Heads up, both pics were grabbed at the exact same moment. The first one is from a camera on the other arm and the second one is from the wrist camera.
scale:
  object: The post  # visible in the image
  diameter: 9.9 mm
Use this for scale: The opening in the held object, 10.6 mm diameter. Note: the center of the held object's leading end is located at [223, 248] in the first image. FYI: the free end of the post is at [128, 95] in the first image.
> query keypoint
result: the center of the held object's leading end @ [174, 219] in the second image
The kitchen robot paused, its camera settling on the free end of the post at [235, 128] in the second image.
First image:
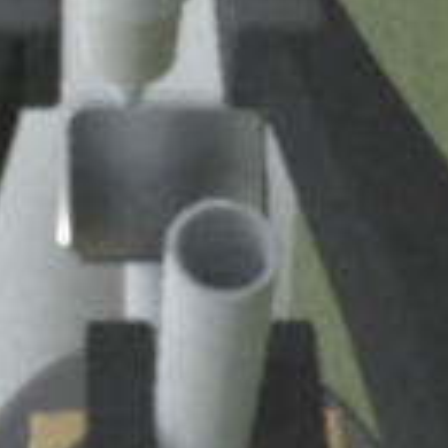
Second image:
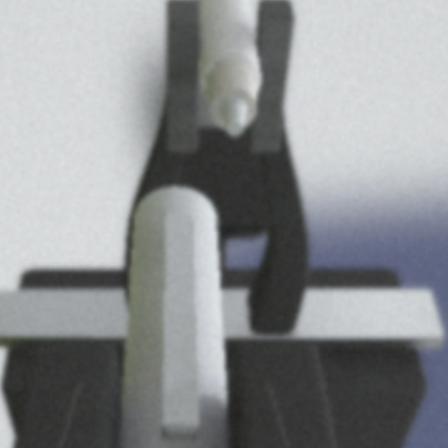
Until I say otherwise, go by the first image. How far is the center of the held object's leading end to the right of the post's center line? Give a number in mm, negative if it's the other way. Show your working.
Leading end at [223, 248], post at [128, 95]
Gap along the axis ≈ 27.2 mm
Pushed straight on, it lands at [240, 90]
Its miss has a component of 111.1 px right
Scale that way ≈ 10.17 px/mm
Offset = 111.1 / 10.17 = 10.9 mm
Answer: 10.9

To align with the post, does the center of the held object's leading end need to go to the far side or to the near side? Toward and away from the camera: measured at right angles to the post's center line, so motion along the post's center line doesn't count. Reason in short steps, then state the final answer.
Leading end at [223, 248], post at [128, 95]
Gap along the axis ≈ 27.2 mm
Pushed straight on, it lands at [240, 90]
Its miss has a component of 14.4 px to the far side
Scale that way ≈ 7.95 px/mm
Offset = 14.4 / 7.95 = 1.8 mm
Answer: near side

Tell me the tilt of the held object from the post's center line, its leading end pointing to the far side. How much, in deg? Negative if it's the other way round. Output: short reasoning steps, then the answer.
Leading end at [223, 248]
30 mm back along its center line: [208, 374]
If it were straight, that would be at [209, 386]
The difference has a component of 11.2 px to the far side
At about 7.47 px/mm, that's 11.2 / 7.47 = 1.5 mm
Its tail end leans asin(1.5 / 30) = 3° that way, so its leading end points to the near side
Answer: -3
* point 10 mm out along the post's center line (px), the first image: [127, 158]
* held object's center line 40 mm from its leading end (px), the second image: [174, 419]
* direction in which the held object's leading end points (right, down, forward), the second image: [0.00, -0.67, 0.74]
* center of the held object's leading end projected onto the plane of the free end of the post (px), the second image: [174, 125]

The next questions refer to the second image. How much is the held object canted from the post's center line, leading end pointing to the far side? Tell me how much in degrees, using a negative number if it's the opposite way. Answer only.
3

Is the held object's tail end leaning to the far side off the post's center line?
no

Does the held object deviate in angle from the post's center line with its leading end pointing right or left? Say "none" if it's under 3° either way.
none
